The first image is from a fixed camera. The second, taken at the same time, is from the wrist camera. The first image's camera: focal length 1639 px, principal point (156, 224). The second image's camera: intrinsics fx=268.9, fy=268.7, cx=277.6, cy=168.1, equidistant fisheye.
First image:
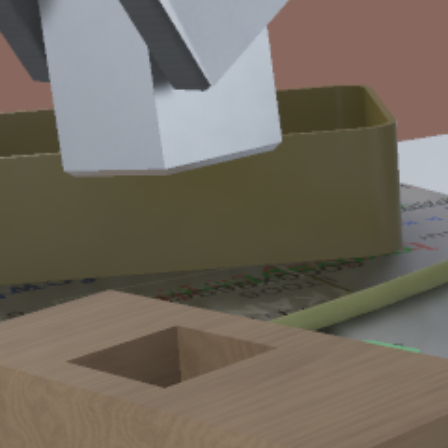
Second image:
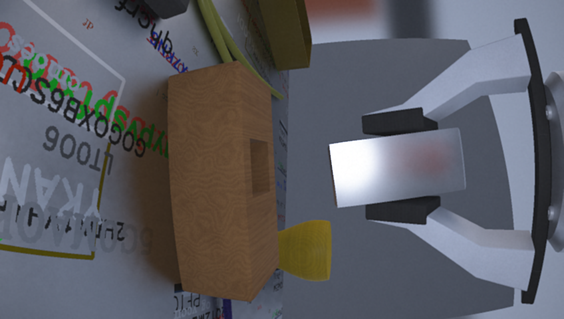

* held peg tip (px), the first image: (173, 163)
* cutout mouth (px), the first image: (171, 354)
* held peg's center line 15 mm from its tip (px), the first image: (161, 76)
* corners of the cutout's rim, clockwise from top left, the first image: (64, 361), (176, 325), (278, 347), (164, 388)
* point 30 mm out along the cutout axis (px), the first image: (156, 191)
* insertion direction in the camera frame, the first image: [0.09, 0.97, 0.21]
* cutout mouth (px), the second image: (260, 167)
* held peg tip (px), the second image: (332, 174)
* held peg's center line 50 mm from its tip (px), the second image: (434, 161)
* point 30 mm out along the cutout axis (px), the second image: (321, 164)
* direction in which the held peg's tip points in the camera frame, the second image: [-0.96, 0.13, 0.26]
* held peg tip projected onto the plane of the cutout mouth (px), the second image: (261, 177)
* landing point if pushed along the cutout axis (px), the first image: (190, 359)
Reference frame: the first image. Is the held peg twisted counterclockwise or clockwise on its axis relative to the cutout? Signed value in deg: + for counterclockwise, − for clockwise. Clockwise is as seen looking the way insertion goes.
0.0
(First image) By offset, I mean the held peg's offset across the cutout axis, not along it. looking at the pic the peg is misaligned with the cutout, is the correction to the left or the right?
to the left
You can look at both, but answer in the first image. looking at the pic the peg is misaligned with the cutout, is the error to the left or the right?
to the right
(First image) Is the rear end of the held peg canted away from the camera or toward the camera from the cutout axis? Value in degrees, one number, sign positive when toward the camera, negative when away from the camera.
-4.1
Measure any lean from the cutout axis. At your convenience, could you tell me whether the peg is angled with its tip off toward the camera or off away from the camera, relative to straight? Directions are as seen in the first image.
Toward
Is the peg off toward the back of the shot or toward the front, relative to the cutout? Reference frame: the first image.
Toward the front
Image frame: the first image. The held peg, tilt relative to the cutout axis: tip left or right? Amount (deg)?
right, 3.1°
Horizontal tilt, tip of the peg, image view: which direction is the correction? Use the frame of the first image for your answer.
Left
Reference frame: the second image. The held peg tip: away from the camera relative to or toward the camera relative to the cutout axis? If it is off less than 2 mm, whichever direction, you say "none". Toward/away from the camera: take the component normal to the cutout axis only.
none
